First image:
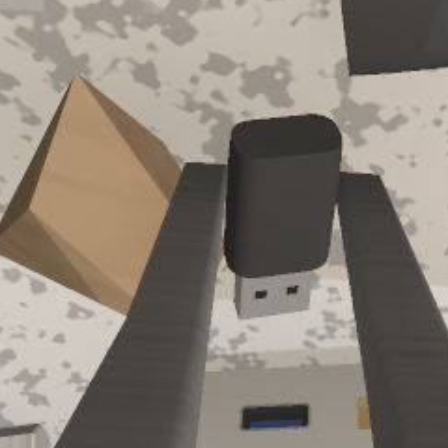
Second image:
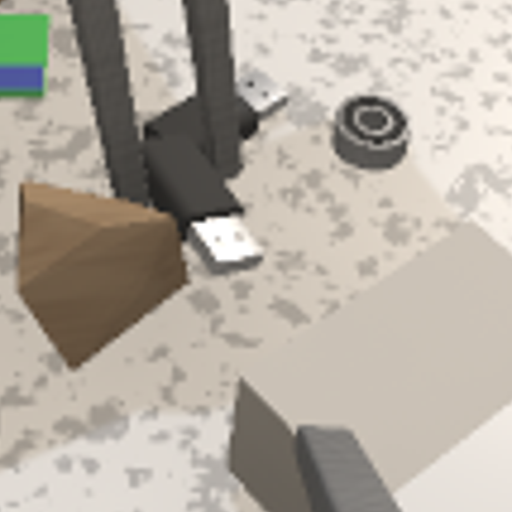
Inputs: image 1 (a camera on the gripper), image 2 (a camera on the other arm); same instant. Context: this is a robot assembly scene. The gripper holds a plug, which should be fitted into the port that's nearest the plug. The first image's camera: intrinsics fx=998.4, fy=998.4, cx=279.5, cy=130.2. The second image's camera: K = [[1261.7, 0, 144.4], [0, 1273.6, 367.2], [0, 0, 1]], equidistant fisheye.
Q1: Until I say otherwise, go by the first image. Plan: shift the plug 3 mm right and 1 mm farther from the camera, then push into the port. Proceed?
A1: No. That move goes the wrong way. Tilt the plug's rear end 10 deg left, pivoting on its tip. Roll it 15 deg clockwise, as seen from its rear end. Shift the plug 3 mm left and 1 mm farther from the camera. Then guide it straight in.
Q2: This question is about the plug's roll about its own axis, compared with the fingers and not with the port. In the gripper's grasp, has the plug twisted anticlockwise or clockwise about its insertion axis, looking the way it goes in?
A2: Anticlockwise
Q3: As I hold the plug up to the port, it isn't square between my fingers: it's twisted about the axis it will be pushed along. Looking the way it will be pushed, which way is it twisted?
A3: Counterclockwise
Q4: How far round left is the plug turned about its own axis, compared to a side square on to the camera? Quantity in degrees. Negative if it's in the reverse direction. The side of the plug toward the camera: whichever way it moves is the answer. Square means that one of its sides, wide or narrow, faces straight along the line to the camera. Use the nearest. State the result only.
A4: -18
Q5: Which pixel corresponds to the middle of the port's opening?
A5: (275, 416)
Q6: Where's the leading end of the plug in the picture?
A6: (271, 306)
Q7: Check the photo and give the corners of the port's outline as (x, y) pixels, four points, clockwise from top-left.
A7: (243, 408), (307, 404), (307, 426), (241, 429)
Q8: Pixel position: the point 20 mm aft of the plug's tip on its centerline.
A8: (279, 218)
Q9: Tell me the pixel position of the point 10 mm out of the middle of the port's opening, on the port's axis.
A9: (269, 382)
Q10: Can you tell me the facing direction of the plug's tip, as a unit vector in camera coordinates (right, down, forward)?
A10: [-0.07, 0.79, 0.61]
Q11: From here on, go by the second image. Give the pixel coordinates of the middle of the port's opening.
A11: (327, 371)
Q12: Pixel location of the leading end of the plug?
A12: (239, 265)
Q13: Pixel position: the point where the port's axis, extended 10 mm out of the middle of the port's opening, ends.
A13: (294, 337)
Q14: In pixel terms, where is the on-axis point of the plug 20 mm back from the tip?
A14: (193, 200)
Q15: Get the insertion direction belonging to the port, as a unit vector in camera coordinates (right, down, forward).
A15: [0.61, 0.66, -0.44]
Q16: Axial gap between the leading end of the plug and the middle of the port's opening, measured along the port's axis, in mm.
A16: 31 mm
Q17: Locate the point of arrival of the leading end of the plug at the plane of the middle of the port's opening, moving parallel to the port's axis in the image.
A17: (337, 363)
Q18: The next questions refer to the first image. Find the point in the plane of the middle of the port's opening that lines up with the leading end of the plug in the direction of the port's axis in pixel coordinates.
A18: (289, 418)
